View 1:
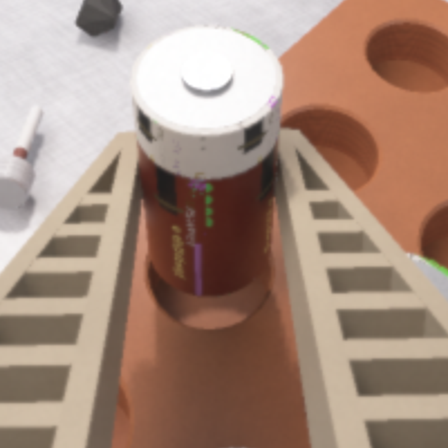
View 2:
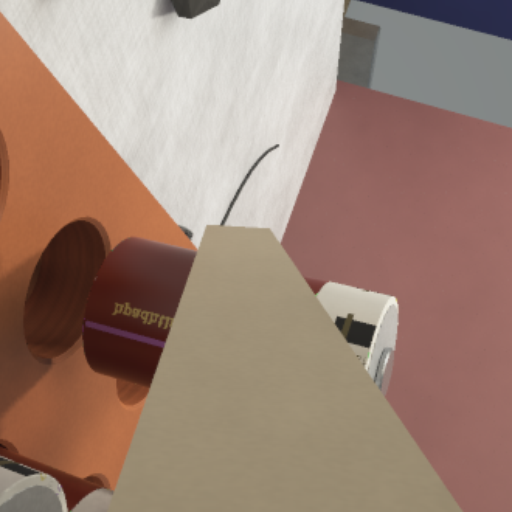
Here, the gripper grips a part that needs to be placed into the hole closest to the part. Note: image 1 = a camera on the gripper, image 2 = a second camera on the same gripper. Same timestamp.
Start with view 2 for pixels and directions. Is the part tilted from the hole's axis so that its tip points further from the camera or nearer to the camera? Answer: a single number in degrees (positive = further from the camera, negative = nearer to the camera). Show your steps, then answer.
Tip at [118, 304]
50 mm back along its center line: [379, 373]
If it were straight, that would be at [376, 381]
The difference has a component of 1.2 px further from the camera
At about 1.07 px/mm, that's 1.2 / 1.07 = 1.1 mm
Its rear end leans asin(1.1 / 50) = 1° that way, so its tip points nearer to the camera
Answer: -1
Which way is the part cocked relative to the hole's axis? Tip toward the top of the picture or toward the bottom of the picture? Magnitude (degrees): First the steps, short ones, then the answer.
Tip at [118, 304]
50 mm back along its center line: [379, 373]
If it were straight, that would be at [376, 381]
The difference has a component of 8.5 px toward the top of the picture
At about 6.1 px/mm, that's 8.5 / 6.1 = 1.4 mm
Its rear end leans asin(1.4 / 50) = 2° that way, so its tip points toward the bottom of the picture
Answer: Down, 2 degrees
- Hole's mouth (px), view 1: [209, 267]
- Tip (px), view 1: [209, 241]
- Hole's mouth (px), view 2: [70, 290]
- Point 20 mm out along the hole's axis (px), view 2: [162, 317]
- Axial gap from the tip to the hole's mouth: 10.6 mm
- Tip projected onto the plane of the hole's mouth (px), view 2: [71, 290]
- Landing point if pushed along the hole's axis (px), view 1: [209, 267]
